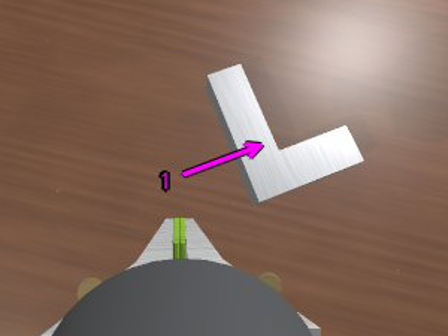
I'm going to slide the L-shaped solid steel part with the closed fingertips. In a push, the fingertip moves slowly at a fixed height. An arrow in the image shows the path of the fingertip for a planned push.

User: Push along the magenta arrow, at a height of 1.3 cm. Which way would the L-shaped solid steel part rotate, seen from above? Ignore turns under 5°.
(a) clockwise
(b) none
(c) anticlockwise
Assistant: b
